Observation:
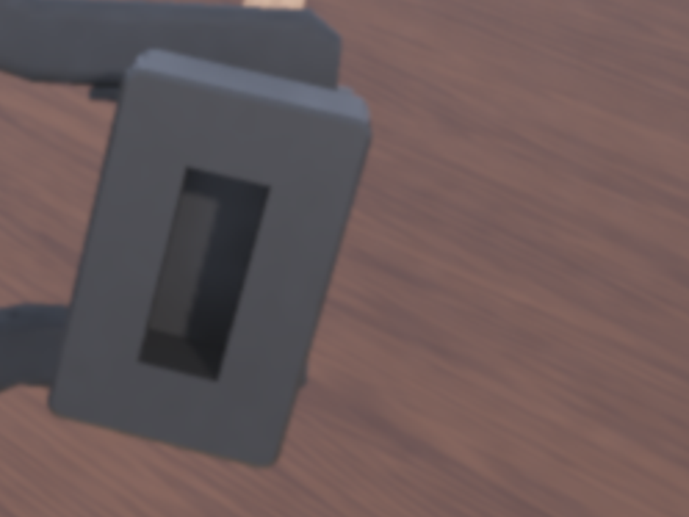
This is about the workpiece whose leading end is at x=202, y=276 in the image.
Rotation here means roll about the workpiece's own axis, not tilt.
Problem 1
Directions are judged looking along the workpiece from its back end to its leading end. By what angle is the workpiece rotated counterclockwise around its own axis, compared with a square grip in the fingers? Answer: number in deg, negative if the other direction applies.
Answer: +10

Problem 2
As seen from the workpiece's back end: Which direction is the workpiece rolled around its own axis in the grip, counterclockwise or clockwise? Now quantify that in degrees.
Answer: counterclockwise, 10°

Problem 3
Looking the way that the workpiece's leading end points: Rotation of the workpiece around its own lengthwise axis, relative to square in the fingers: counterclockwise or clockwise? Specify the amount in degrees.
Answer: counterclockwise, 10°
